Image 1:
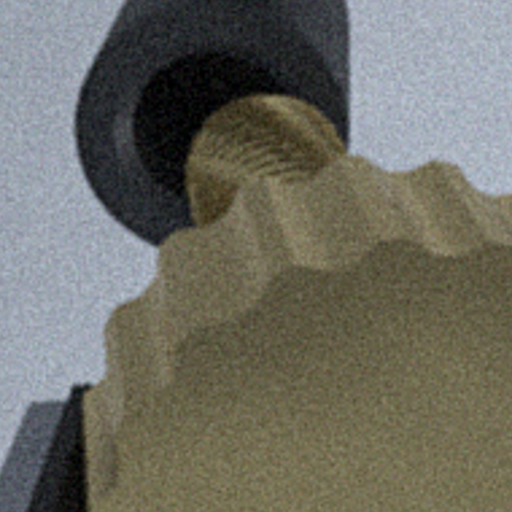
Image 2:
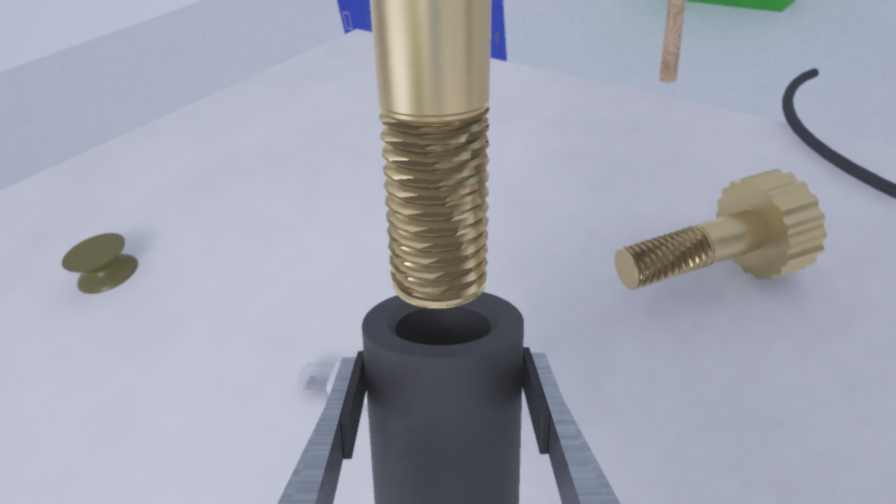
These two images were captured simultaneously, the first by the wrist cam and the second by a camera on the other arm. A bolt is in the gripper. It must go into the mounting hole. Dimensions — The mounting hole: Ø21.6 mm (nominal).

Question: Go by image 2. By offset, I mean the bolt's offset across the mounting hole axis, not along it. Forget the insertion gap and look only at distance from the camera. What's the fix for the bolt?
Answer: Move it away from the camera.
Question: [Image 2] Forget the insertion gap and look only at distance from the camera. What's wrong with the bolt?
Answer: Too close to the camera.
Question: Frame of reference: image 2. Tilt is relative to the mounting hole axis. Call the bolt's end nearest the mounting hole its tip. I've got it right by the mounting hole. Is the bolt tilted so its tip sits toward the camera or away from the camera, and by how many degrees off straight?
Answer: Tip away from the camera, 10°
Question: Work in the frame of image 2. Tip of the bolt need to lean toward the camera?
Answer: Yes
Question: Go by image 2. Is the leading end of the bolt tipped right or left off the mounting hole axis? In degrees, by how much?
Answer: 0°
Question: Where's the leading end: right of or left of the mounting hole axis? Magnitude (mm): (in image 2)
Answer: Left, 0.6 mm
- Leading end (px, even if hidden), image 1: (264, 166)
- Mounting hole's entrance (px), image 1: (212, 134)
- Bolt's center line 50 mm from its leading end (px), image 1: (333, 343)
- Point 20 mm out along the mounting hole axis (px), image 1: (198, 190)
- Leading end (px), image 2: (439, 283)
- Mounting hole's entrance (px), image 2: (442, 318)
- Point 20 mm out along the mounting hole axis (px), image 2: (440, 232)
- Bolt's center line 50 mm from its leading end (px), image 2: (431, 26)
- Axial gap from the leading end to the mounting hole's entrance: 11.5 mm
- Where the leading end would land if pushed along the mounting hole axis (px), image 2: (440, 333)
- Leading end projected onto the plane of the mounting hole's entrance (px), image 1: (268, 136)
